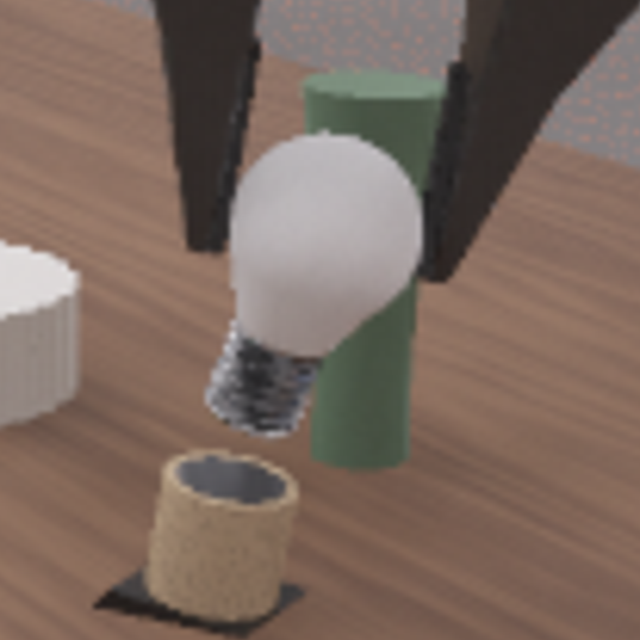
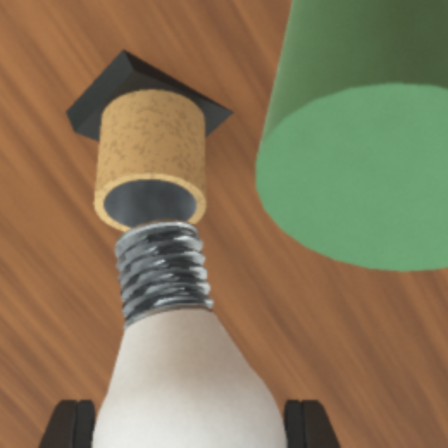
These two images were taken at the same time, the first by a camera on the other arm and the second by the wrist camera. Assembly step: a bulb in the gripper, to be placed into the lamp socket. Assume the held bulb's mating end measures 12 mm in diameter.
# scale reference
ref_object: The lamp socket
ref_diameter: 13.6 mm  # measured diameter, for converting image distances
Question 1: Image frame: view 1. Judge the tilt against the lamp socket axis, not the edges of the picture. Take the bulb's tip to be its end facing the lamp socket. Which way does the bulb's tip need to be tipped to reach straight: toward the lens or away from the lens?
Toward the lens, by 5°.
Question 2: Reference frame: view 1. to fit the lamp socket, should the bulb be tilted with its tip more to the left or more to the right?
right
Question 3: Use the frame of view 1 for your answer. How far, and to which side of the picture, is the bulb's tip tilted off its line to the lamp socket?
11° to the left
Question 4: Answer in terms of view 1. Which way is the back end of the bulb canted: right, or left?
It's canted right.
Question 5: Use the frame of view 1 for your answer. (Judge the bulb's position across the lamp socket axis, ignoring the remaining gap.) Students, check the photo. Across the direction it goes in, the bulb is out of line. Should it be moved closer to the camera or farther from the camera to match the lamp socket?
Closer
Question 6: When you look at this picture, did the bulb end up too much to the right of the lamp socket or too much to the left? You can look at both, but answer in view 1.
right
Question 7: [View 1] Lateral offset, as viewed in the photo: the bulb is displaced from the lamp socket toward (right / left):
Right
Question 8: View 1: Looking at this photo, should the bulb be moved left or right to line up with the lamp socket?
It should be moved left.
